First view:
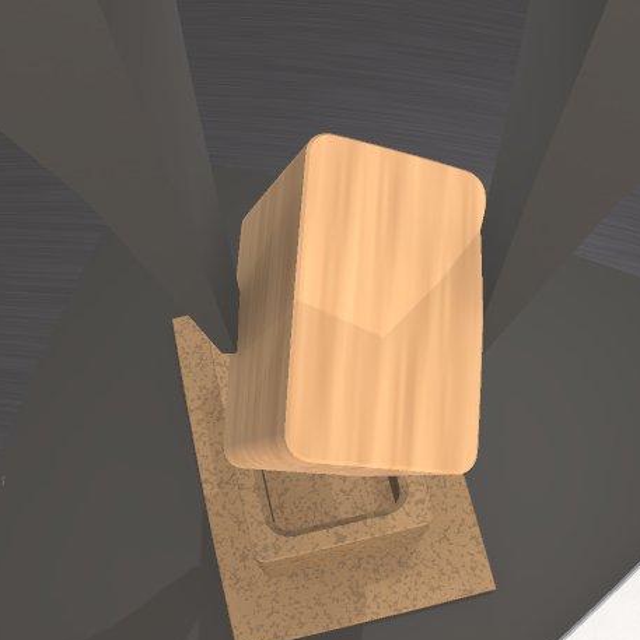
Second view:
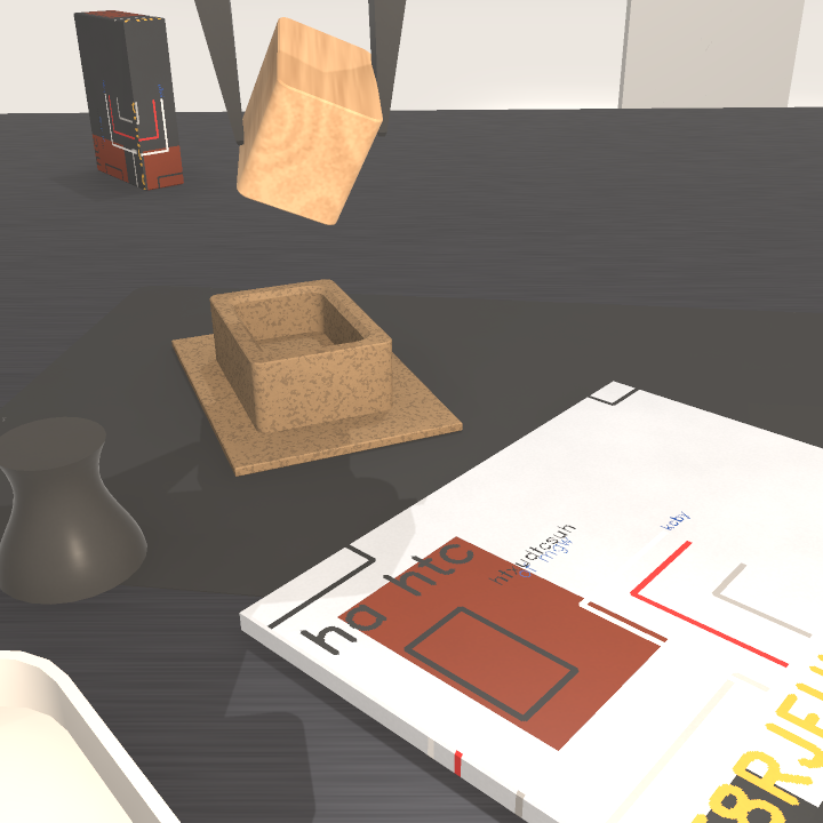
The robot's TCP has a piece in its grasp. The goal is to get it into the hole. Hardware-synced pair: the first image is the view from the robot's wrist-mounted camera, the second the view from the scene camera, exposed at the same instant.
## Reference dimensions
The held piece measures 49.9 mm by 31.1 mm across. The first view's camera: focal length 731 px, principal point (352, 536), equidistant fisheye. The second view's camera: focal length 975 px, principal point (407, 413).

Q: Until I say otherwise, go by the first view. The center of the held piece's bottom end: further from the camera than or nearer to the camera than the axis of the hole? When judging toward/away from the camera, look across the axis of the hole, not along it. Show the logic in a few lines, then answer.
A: The first view: bottom at (310, 342), hole at (316, 422)
The second view: bottom at (286, 170), hole at (295, 316)
Let g be the gap along the axis, d the offset away from the first view's camera, and s the offset to the right in the first view
s ≈ -0.1 mm
In the first view it looks 15.4 mm out along the axis: 0.36 g + 0.93 d = 15.4
In the second view it looks 45.2 mm out along the axis: 0.93 g + 0.36 d + 0.04 s = 45.2
Solving: g = 49.6 mm, d = -2.7 mm
Final answer: nearer
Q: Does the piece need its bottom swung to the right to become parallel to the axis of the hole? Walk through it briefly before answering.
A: Bottom at (310, 342)
30 mm back along its center line: (378, 308)
If it were straight, that would be at (303, 254)
The difference has a component of 71.2 px to the right
At about 6.53 px/mm, that's 71.2 / 6.53 = 10.9 mm
Its tail end leans asin(10.9 / 30) = 21° that way, so its bottom points to the left
Final answer: yes
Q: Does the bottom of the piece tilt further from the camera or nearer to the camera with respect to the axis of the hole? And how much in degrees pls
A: 18 degrees further
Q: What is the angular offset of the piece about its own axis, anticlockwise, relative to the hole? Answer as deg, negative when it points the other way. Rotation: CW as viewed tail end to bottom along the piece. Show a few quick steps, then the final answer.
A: Across its bottom, its midline runs from (302, 469) to (318, 224)
Matched to the hole, that would run from (330, 468) to (290, 222)
So it's rolled about 14° clockwise
Final answer: -14
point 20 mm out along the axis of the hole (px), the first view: (314, 390)
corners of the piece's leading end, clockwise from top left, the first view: (245, 211), (387, 238), (374, 475), (224, 464)
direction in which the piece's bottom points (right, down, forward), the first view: [-0.40, -0.07, 0.91]
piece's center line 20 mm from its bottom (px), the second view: (309, 114)
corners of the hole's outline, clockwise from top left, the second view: (230, 298), (319, 285), (368, 336), (268, 353)
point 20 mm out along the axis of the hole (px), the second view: (292, 259)
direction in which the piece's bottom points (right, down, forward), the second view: [-0.41, 0.70, 0.58]
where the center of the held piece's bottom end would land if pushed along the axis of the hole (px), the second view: (296, 319)
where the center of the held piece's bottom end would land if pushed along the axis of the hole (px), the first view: (317, 432)
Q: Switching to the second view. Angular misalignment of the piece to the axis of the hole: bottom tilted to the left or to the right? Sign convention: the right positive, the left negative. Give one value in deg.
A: -23
